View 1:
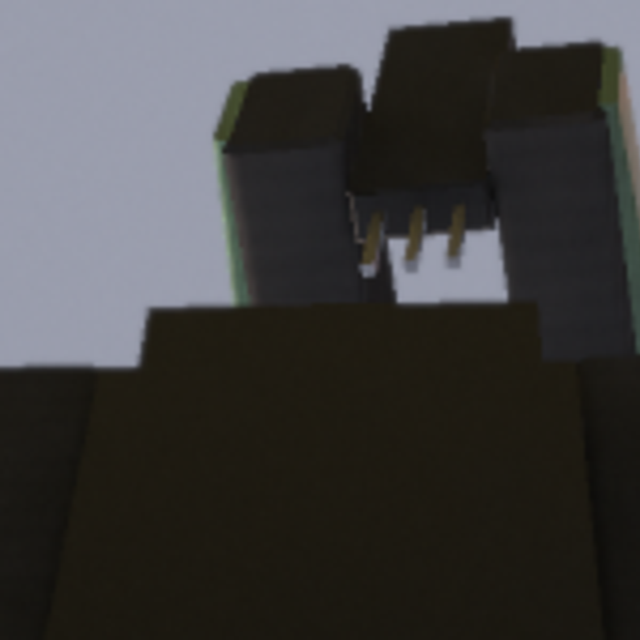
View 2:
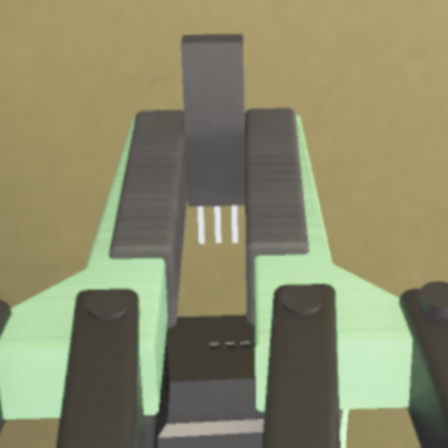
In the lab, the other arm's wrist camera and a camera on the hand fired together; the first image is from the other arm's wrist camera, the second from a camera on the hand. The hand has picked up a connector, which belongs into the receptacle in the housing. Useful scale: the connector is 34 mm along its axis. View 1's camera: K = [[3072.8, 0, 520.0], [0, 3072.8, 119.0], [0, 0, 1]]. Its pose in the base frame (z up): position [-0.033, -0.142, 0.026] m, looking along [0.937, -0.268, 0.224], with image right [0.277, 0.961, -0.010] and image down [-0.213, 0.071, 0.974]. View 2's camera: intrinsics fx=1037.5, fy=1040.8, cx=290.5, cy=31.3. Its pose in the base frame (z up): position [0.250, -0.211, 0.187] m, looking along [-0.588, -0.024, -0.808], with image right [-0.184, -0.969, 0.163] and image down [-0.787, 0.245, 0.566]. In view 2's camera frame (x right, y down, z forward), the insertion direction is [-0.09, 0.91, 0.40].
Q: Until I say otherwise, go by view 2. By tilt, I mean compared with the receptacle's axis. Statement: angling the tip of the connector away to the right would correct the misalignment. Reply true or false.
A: false
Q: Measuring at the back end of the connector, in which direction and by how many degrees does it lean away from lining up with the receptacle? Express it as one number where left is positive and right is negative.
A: +5°
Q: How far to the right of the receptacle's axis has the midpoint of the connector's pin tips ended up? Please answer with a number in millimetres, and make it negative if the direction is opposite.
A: -3
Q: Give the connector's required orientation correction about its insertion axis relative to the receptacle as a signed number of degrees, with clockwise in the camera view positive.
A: -7°
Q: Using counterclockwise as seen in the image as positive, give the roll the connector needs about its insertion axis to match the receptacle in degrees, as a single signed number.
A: 7
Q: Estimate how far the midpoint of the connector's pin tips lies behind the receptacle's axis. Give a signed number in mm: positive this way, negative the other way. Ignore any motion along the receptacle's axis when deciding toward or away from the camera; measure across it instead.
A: -1
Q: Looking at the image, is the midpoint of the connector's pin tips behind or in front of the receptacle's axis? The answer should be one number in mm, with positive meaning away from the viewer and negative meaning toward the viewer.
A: -1
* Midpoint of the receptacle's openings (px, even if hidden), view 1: x=347, y=431
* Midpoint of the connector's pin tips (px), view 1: x=410, y=266
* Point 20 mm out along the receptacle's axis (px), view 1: x=354, y=266
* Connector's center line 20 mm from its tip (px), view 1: x=437, y=126
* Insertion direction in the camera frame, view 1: [0.03, 0.39, -0.92]
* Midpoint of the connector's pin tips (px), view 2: x=218, y=241
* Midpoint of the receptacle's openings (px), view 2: x=230, y=346
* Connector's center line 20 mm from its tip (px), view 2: x=215, y=125
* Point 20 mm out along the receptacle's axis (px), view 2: x=239, y=243
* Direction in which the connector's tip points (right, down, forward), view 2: [0.00, 0.92, 0.40]
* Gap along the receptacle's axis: 21 mm
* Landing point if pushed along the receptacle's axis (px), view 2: x=210, y=348
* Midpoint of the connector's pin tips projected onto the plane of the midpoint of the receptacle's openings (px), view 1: x=409, y=437
